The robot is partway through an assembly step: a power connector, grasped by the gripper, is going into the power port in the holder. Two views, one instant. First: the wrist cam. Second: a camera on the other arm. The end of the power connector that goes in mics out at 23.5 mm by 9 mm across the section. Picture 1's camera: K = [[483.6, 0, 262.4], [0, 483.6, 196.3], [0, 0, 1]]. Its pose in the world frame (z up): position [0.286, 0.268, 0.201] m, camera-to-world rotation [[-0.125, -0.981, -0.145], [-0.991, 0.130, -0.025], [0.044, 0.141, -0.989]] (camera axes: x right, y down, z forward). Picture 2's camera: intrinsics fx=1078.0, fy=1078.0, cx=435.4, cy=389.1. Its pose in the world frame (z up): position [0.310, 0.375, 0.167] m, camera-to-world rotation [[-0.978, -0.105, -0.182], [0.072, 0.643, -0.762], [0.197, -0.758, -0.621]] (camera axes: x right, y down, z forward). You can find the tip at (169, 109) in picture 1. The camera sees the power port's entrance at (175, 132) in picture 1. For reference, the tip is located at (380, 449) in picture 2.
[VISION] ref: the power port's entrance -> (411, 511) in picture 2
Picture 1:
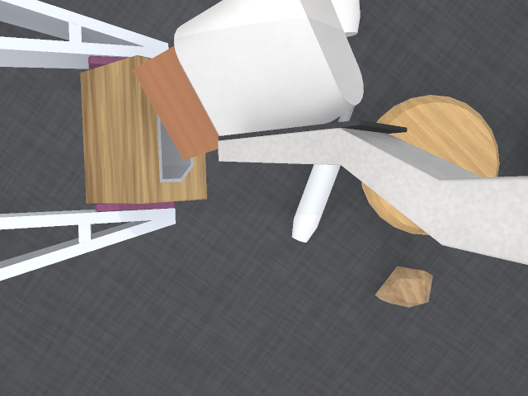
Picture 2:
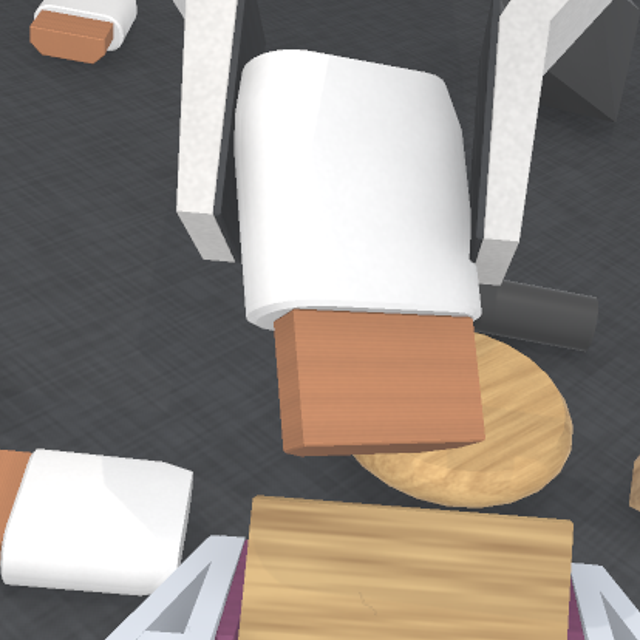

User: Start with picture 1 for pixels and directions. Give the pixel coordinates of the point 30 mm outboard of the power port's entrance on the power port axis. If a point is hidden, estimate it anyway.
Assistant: (265, 119)
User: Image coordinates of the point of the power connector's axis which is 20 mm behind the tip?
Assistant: (230, 82)
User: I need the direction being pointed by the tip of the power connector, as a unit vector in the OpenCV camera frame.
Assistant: [-0.76, 0.18, 0.62]
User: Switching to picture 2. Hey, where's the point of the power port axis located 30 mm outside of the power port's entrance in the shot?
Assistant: (430, 273)
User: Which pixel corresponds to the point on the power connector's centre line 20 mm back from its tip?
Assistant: (365, 282)
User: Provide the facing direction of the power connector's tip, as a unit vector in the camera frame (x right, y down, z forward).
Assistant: [0.10, 0.98, -0.16]
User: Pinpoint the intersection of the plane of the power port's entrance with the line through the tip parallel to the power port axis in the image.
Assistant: (375, 506)
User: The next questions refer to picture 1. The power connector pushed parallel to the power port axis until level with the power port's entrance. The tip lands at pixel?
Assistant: (152, 112)
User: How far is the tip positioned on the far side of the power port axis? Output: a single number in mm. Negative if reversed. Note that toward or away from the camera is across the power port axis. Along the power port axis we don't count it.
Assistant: -6.2
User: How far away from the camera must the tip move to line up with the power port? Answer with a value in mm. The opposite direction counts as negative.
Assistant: 6.2
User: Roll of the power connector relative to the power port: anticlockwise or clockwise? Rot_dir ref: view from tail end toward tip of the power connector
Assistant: Anticlockwise
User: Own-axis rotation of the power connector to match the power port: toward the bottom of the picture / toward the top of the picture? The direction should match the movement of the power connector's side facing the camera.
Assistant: Up
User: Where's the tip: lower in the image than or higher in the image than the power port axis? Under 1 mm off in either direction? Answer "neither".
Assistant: Higher
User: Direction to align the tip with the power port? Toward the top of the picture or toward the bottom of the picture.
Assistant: Down
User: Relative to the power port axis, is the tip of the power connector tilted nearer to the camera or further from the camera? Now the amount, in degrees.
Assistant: 3° nearer
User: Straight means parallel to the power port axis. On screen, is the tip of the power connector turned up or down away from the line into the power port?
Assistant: down
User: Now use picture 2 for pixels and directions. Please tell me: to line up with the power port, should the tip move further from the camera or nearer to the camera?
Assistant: Further
